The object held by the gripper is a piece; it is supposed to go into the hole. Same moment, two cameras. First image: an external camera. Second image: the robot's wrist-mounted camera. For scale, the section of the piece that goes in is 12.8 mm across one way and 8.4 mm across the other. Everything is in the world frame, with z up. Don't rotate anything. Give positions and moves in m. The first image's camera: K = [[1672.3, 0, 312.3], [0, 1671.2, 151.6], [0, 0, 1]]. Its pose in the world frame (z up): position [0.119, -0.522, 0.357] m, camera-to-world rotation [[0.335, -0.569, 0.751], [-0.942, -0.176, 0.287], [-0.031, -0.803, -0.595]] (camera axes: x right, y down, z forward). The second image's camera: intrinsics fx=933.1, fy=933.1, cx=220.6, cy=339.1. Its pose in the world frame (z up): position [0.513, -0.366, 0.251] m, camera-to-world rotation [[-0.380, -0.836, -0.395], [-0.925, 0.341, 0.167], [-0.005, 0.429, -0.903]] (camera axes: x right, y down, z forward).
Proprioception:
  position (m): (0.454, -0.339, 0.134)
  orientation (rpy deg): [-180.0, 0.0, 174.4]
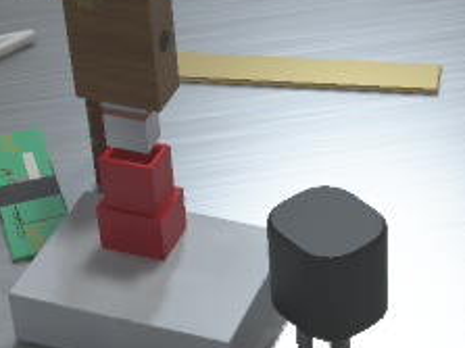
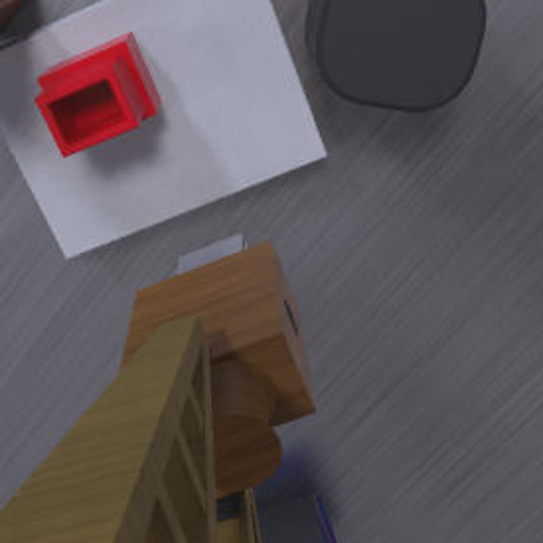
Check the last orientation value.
[-180.0, 0.0, 174.4]
